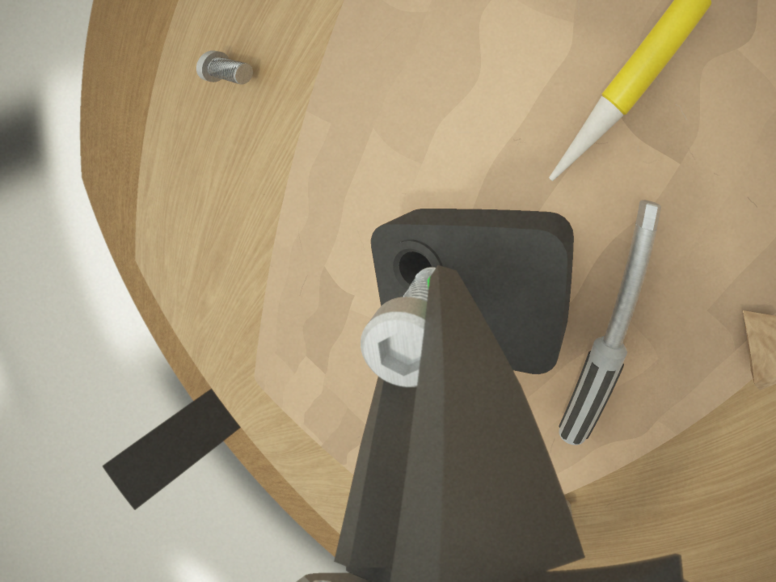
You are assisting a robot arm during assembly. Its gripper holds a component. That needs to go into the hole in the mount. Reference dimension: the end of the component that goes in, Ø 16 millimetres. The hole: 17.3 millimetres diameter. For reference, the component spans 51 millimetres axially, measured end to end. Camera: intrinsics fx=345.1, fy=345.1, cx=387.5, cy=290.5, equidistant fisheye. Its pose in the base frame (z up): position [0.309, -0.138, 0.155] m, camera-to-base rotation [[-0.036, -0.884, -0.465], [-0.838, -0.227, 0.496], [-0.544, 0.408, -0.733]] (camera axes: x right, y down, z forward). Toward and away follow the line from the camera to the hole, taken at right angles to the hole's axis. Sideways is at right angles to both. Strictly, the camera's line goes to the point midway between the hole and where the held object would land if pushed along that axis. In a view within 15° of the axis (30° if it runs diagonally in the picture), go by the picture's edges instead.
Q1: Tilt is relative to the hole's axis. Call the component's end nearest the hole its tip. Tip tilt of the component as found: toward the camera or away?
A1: As found, the tip is tilted 15° away from the camera.

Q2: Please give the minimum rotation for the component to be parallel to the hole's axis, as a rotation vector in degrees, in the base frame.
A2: [-17, -4, 0]

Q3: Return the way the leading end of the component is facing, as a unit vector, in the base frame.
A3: [-0.08, 0.28, -0.96]

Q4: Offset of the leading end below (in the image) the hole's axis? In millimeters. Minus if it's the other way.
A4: 10

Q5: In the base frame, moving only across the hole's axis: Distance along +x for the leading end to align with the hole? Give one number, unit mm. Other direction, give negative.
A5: -1

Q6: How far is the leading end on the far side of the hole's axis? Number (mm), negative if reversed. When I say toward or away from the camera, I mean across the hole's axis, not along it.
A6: -11

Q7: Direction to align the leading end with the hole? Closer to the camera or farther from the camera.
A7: farther

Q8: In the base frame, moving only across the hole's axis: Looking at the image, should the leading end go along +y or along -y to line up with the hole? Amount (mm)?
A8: +y, 15 mm
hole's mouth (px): (413, 271)
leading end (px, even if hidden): (433, 284)
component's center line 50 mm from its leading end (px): (402, 352)
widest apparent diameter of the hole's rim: 39 px
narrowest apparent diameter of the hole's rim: 31 px
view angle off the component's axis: 24°
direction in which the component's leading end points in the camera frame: [0.28, -0.39, 0.88]
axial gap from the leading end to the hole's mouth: 10 mm
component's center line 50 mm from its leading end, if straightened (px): (357, 351)
